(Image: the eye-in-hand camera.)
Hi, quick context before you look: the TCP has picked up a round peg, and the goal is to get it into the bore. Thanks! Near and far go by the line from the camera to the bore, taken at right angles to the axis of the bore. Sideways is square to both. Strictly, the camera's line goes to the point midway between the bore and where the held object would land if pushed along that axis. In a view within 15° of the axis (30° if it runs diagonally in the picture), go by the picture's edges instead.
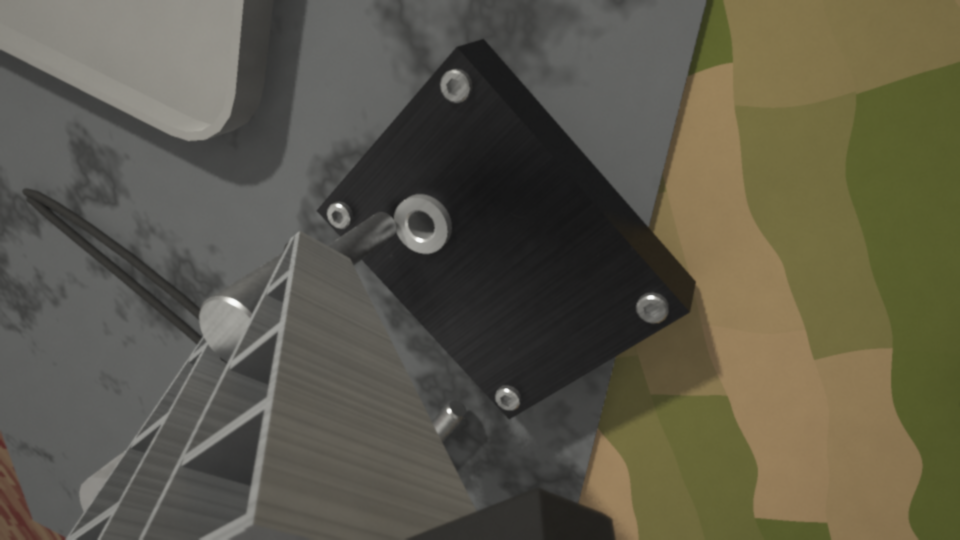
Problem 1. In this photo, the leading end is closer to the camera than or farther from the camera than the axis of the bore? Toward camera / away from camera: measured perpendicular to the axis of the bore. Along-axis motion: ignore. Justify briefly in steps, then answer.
Leading end at x=385, y=224, bore at x=420, y=226
Gap along the axis ≈ 1.1 mm
Pushed straight in, it lands at x=387, y=222
Its miss has a component of 24.2 px farther from the camera
Scale that way ≈ 3.37 px/mm
Offset = 24.2 / 3.37 = 7.2 mm
So: Farther
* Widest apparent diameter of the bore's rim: 30 px
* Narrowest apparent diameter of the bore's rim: 25 px
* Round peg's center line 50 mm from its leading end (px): x=241, y=326
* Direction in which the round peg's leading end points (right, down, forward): [0.37, -0.42, 0.83]
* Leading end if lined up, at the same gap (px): x=418, y=227
